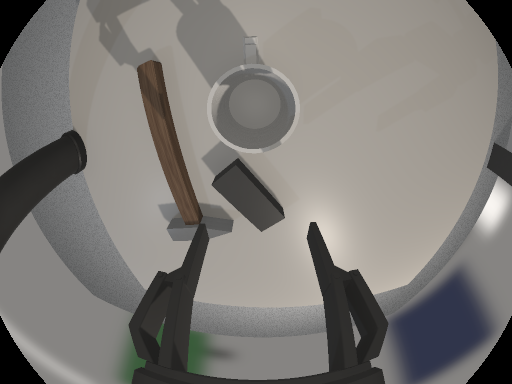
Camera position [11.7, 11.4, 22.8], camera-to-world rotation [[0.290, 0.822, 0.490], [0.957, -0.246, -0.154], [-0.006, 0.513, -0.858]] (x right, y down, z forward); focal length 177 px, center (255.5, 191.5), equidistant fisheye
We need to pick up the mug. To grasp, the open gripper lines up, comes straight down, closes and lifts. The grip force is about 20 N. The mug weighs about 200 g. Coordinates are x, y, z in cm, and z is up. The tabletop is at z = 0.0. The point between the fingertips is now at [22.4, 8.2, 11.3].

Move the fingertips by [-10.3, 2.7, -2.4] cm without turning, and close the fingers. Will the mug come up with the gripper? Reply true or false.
true

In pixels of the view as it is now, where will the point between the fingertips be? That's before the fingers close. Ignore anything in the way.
[253, 102]

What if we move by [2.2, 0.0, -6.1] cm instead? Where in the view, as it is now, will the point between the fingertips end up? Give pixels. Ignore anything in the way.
[262, 210]

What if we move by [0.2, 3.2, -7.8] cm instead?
[282, 184]

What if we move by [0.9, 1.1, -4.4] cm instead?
[269, 208]

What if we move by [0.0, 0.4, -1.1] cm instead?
[261, 223]
